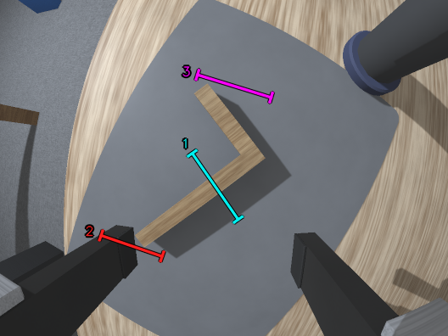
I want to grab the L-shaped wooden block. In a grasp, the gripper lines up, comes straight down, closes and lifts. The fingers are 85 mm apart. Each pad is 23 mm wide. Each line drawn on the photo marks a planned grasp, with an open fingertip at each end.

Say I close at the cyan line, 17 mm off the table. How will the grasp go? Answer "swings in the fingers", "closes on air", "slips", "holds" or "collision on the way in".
holds
